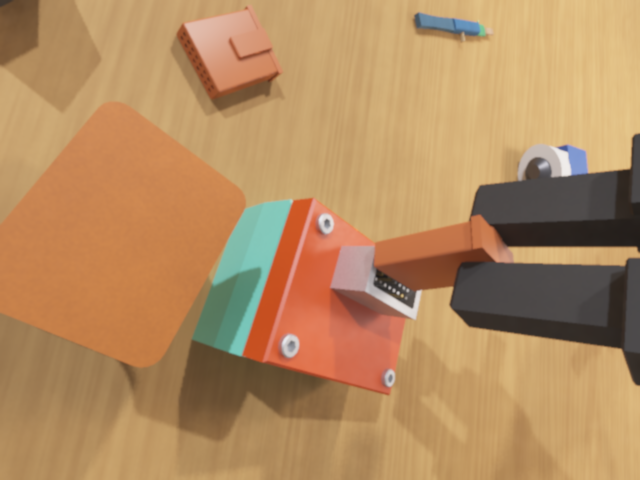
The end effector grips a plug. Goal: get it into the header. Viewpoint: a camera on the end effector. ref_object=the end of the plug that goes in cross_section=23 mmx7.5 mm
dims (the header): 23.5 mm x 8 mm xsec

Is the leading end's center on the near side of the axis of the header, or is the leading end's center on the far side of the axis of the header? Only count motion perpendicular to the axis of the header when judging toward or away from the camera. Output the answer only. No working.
near side
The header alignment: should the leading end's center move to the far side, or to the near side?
far side
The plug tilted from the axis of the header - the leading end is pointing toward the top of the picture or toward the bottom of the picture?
down
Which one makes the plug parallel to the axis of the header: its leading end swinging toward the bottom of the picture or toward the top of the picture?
up
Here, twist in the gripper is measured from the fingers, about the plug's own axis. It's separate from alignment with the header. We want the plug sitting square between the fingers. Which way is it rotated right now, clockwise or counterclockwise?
Right now it's rotated counterclockwise, by 8°.
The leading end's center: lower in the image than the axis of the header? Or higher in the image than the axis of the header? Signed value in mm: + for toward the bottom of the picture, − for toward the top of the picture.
-5.0
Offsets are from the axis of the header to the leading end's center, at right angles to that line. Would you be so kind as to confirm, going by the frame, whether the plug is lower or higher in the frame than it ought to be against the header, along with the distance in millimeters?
Higher, 5.0 mm
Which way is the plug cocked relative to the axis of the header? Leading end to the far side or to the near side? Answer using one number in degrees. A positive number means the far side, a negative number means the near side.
-3
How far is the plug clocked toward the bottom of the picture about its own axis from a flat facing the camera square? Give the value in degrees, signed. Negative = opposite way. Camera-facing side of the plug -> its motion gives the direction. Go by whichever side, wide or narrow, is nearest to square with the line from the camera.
-24
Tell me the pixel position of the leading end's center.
(395, 268)
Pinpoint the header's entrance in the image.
(397, 285)
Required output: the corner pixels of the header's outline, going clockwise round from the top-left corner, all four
(379, 257), (418, 285), (413, 310), (372, 285)
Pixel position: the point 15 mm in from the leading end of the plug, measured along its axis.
(445, 259)
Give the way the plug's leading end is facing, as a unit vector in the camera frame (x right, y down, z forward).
[-0.76, 0.19, 0.62]
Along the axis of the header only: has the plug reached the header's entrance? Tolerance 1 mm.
yes
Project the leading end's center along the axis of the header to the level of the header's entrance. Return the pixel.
(393, 267)
